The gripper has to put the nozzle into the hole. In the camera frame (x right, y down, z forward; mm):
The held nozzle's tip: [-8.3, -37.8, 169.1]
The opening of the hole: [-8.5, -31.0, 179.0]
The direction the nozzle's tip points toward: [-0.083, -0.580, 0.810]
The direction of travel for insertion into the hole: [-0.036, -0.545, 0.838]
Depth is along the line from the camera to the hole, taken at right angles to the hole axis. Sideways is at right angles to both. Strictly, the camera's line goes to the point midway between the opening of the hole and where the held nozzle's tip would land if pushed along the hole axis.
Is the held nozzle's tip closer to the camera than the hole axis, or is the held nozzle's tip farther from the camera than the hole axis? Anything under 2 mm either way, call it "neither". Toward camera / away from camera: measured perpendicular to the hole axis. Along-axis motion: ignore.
closer

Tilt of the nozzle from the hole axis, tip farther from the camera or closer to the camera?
closer

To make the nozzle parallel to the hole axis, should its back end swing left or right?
left

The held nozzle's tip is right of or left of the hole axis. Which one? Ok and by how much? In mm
0 mm
